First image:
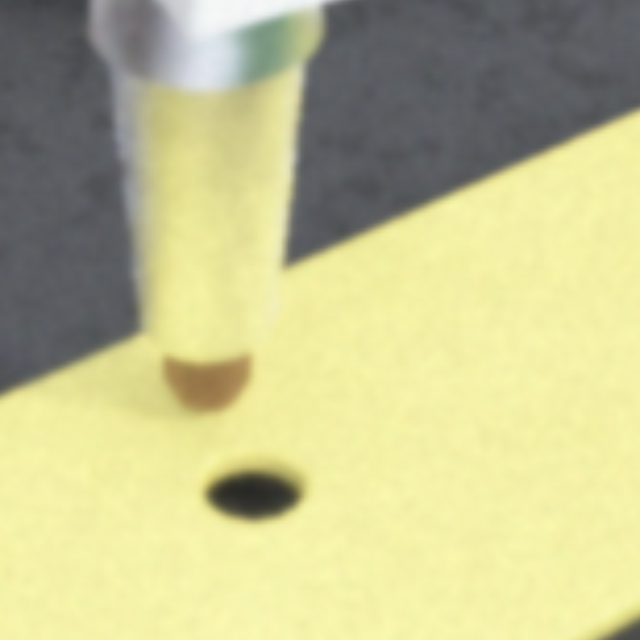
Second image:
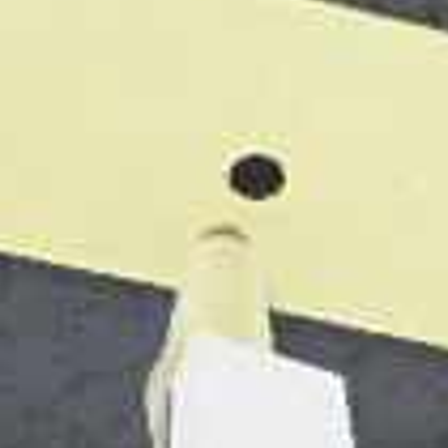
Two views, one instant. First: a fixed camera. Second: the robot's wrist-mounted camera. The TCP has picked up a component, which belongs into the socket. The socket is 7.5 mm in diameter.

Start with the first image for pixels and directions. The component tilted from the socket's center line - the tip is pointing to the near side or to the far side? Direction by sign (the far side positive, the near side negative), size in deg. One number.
-1
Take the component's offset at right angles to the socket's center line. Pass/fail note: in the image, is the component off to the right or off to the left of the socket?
Off to the left
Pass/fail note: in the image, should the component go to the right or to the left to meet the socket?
To the right
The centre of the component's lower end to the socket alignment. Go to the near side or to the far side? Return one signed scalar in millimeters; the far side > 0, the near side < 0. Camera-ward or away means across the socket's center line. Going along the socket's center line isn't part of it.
-7.9
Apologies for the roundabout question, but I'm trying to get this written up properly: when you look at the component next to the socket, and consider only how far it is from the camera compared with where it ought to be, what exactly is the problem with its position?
It's too far from the camera
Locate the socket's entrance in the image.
(253, 483)
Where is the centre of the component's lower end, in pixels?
(208, 393)
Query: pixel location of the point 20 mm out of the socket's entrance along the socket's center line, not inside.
(267, 259)
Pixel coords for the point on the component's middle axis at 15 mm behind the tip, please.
(207, 224)
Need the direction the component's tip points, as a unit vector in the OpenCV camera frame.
[-0.05, 0.86, 0.50]
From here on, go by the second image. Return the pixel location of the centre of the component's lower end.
(224, 239)
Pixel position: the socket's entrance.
(256, 181)
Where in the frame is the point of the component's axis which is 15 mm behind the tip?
(221, 307)
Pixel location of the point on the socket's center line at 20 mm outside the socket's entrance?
(253, 263)
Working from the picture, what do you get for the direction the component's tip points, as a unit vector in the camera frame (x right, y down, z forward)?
[0.04, -0.64, 0.77]
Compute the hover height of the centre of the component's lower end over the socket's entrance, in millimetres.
1.5
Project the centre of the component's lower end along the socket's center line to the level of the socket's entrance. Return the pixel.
(224, 233)
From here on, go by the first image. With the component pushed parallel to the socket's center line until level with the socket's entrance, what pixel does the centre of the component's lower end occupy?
(207, 409)
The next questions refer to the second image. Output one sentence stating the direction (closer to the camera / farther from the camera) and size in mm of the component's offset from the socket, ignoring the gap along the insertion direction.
The component is 7.8 mm farther from the camera.
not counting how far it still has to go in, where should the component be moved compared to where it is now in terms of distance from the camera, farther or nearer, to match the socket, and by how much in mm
nearer, 7.8 mm
